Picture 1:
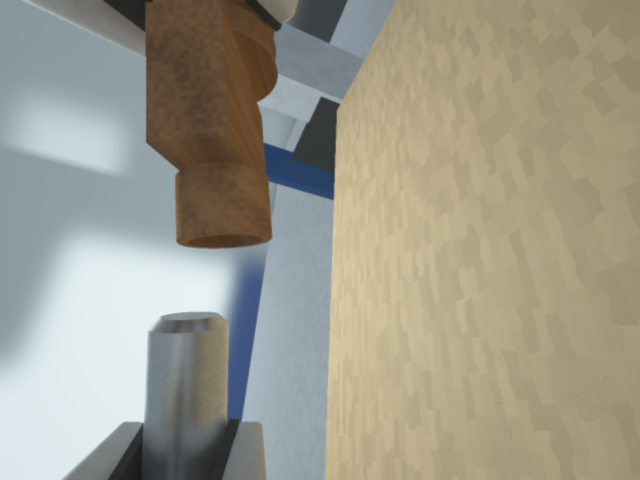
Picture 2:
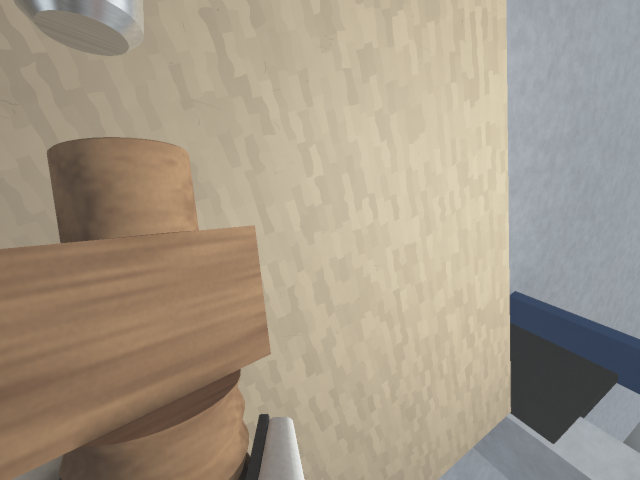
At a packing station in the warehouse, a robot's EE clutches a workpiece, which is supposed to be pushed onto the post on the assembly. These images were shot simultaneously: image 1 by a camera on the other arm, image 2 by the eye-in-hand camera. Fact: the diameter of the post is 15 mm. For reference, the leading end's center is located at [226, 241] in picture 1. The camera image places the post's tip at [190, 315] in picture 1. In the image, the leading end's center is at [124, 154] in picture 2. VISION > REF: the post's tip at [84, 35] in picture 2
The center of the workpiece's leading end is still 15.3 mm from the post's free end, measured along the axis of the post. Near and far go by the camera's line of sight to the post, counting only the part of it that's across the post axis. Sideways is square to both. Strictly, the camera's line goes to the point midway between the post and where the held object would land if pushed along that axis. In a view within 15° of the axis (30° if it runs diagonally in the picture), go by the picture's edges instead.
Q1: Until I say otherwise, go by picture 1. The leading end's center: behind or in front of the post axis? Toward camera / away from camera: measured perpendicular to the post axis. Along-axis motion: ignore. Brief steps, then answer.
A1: Picture 1: leading end at [226, 241], post at [190, 315]
Picture 2: leading end at [124, 154], post at [84, 35]
Let g be the gap along the axis, d the offset away from picture 1's camera, and s the offset to the right in picture 1
s ≈ 6.8 mm
In picture 1 it looks 15.7 mm out along the axis: 0.99 g + 0.14 d - 0.01 s = 15.7
In picture 2 it looks 5.1 mm across the axis (right is positive): 0.99 d + 0.12 s = 5.1
Solving: g = 15.3 mm, d = 4.3 mm
Answer: Behind
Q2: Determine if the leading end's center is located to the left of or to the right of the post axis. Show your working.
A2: Leading end at [226, 241], post at [190, 315]
Gap along the axis ≈ 15.3 mm
Pushed straight on, it lands at [224, 310]
Its miss has a component of 34.1 px to the right
Scale that way ≈ 5.03 px/mm
Offset = 34.1 / 5.03 = 6.8 mm
Answer: Right
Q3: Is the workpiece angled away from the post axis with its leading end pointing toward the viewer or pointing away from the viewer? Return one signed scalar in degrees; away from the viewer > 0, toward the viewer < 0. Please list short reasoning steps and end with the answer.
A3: If it were straight, the workpiece would be seen about 94° from end-on
It's seen about 100° from end-on
Its back end leans 100 - 94 = 6° away from the viewer, so its leading end points toward the viewer
Answer: -6
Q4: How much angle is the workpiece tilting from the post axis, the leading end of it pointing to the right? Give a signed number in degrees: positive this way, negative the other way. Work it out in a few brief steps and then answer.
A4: Leading end at [226, 241]
50 mm back along its center line: [217, 44]
If it were straight, that would be at [231, 31]
The difference has a component of 13.0 px to the left
At about 4.4 px/mm, that's 13.0 / 4.4 = 3.0 mm
Its back end leans asin(3.0 / 50) = 3° that way, so its leading end points to the right
Answer: 3
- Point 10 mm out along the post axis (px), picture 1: [192, 265]
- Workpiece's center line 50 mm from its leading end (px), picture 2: [164, 434]
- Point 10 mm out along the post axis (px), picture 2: [86, 105]
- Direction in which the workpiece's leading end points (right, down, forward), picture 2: [-0.12, -0.99, -0.05]
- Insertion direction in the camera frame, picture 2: [0.01, -1.00, -0.05]
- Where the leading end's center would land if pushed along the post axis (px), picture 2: [122, 63]
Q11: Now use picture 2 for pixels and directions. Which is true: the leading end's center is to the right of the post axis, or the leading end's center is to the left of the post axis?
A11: Right
